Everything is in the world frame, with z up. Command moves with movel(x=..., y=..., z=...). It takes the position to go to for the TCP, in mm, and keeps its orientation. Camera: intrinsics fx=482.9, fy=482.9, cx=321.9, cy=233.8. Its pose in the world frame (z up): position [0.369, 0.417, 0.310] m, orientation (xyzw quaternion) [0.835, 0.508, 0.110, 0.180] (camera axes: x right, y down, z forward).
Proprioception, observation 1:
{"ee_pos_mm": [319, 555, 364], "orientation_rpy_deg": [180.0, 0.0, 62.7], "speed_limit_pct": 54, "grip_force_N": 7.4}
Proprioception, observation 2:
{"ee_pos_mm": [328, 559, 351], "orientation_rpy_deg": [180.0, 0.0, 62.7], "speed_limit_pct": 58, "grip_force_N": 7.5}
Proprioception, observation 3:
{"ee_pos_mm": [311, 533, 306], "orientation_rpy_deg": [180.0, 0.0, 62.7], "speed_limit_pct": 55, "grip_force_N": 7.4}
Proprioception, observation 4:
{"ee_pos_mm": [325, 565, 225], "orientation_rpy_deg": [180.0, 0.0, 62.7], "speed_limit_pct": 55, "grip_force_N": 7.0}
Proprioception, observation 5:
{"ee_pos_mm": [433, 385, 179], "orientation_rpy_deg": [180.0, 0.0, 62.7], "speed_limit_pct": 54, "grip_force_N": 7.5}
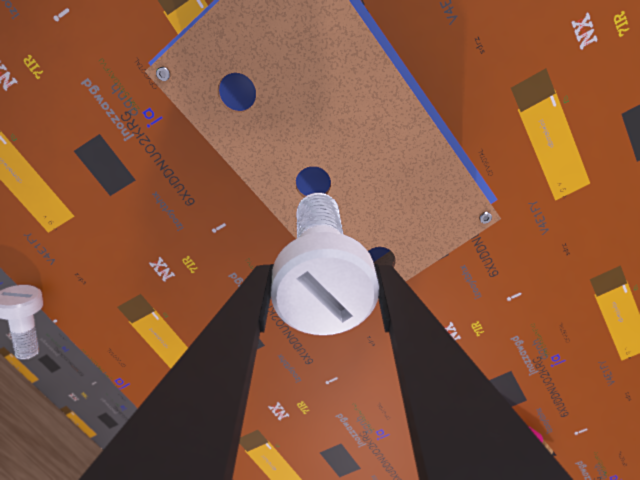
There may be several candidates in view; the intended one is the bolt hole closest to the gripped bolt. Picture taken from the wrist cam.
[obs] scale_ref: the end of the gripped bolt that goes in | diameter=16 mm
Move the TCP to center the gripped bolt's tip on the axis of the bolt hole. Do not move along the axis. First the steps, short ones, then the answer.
Now at [433, 385, 179]
Move by [2, -4, 0]
x: 433 + 2 = 435
y: 385 - 4 = 381
z: 179 + 0 = 179
Answer: movel(x=435, y=381, z=179)
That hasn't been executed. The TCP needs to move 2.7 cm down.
movel(x=433, y=385, z=152)
